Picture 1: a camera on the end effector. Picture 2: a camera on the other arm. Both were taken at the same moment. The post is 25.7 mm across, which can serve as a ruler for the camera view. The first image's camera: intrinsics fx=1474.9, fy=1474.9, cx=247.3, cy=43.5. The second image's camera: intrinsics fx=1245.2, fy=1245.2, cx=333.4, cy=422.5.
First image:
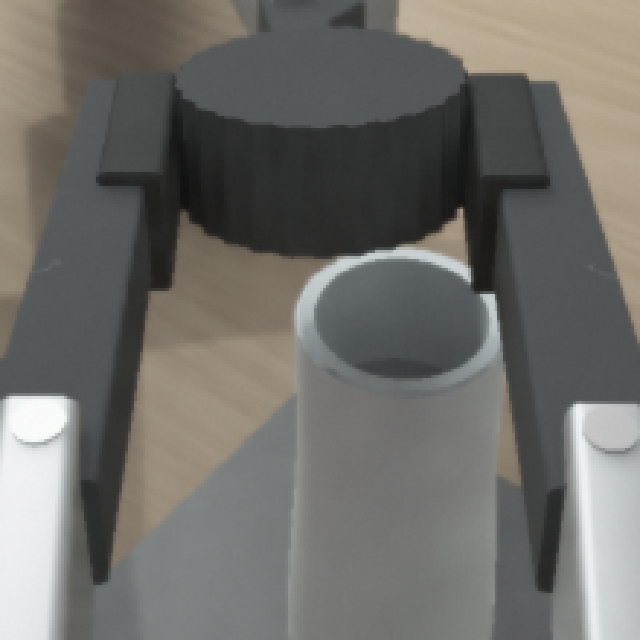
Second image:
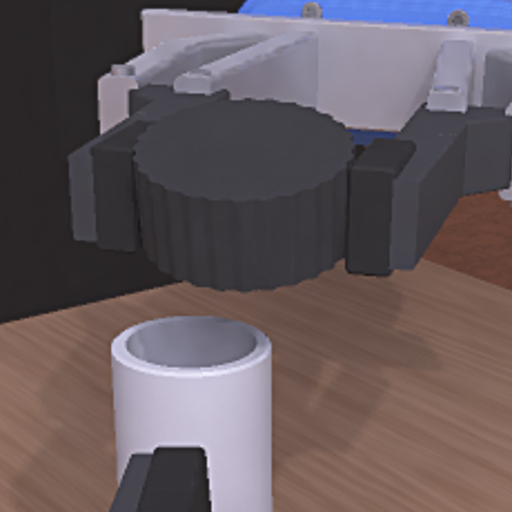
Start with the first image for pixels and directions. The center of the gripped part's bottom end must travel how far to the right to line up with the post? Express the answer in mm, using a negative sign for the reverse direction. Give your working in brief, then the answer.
Leading end at (322, 193), post at (401, 315)
Gap along the axis ≈ 18.9 mm
Pushed straight on, it lands at (322, 315)
Its miss has a component of 79.1 px to the left
Scale that way ≈ 8.32 px/mm
Offset = 79.1 / 8.32 = 9.5 mm
Answer: +9.5
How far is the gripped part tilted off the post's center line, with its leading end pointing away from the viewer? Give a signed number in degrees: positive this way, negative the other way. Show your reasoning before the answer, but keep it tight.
If it were straight, the gripped part would be seen about 51° from end-on
It's seen about 65° from end-on
Its top leans 65 - 51 = 14° away from the viewer, so its leading end points toward the viewer
Answer: -14
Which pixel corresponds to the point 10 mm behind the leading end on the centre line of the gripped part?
(320, 111)
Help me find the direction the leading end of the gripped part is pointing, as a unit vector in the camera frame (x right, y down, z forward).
[0.04, 0.95, 0.32]
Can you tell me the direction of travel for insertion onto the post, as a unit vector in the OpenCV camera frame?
[0.03, 0.84, 0.54]
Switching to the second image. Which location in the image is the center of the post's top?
(191, 342)
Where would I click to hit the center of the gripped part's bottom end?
(248, 234)
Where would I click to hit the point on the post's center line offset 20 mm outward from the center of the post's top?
(188, 221)
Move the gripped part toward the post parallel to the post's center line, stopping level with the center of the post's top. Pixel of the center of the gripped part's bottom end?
(249, 348)
